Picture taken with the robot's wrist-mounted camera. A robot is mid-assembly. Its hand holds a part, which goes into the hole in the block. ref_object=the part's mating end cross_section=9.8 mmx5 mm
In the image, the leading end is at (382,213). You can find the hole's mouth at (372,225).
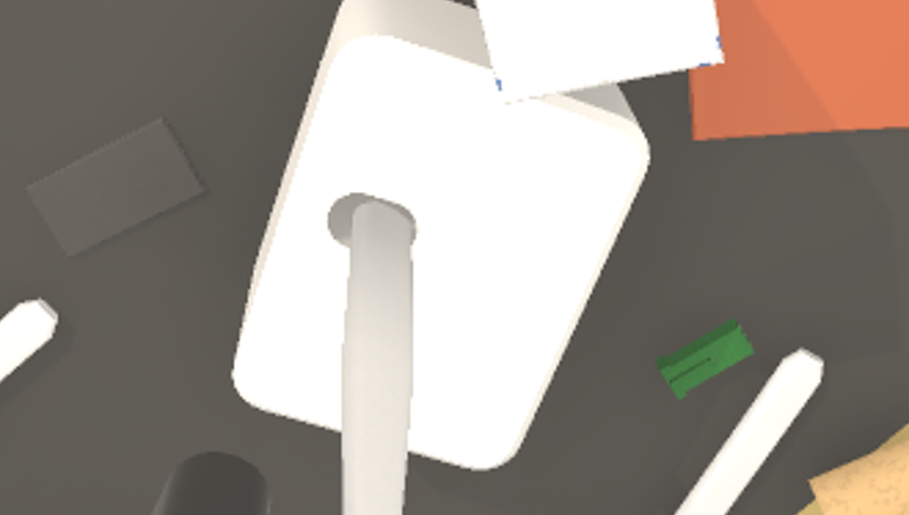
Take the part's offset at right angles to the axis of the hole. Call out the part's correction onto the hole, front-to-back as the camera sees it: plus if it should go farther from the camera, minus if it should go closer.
+2.2 mm

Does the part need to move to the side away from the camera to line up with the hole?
Yes

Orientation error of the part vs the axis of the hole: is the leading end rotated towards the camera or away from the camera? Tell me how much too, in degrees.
Towards, 1°

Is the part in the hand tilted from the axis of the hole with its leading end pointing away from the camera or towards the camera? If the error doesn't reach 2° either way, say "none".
none

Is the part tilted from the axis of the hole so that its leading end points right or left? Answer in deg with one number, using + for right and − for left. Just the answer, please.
0

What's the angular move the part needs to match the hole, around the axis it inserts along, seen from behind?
8 degrees counterclockwise

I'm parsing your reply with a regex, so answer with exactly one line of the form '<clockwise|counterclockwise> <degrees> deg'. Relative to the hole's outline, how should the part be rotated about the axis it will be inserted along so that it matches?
counterclockwise 8 deg

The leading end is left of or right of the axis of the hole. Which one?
Right

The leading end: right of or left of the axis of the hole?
Right
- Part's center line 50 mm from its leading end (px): (377,368)
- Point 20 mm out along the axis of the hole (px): (370,277)
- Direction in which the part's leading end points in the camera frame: [0.02, -0.64, 0.77]
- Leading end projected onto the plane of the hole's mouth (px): (382,213)
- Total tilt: 1°
